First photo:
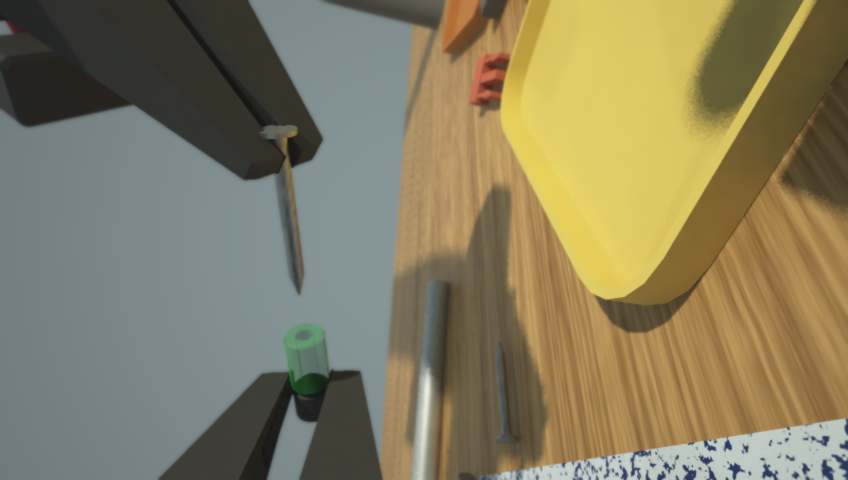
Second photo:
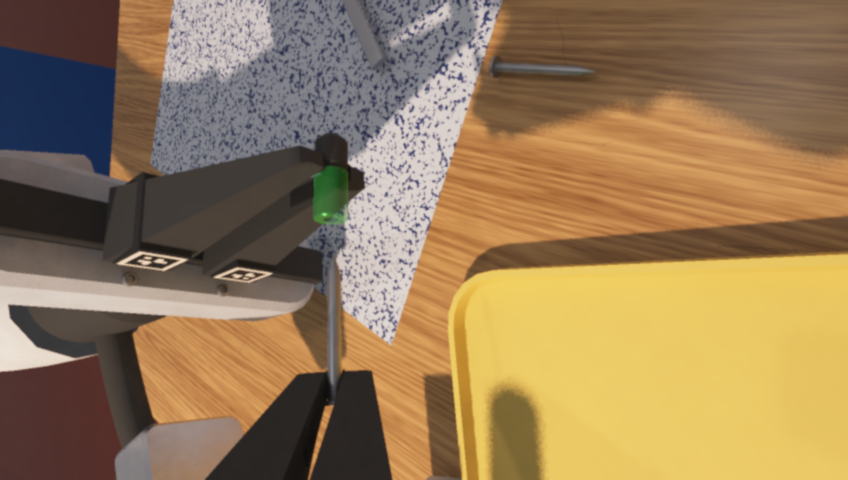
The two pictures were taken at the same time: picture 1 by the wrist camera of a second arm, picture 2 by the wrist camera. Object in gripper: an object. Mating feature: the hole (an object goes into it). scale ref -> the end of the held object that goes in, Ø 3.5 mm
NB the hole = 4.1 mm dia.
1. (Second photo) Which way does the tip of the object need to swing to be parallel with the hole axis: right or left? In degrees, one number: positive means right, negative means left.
+0.6
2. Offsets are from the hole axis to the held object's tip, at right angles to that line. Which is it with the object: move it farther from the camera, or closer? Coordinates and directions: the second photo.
Move it farther from the camera, 1.0 mm.
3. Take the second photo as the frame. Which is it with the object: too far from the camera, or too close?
Too close to the camera, 1.0 mm.
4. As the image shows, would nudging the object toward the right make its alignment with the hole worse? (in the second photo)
Yes
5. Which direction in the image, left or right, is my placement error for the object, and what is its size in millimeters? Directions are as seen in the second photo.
Right, 0.8 mm
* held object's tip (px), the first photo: (299, 294)
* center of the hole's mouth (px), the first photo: (304, 334)
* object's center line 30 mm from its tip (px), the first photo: (282, 168)
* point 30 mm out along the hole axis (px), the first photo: (287, 218)
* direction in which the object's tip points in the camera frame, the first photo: [0.01, 0.90, 0.44]
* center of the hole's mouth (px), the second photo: (331, 220)
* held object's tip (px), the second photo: (333, 255)
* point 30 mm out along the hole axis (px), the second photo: (330, 330)
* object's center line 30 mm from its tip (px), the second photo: (334, 371)
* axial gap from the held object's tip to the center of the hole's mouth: 10.4 mm
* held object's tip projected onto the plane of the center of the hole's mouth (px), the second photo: (333, 218)
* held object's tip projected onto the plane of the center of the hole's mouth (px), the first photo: (304, 331)
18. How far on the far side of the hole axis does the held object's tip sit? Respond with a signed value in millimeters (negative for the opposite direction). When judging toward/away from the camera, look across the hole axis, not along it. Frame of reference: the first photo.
+1.3
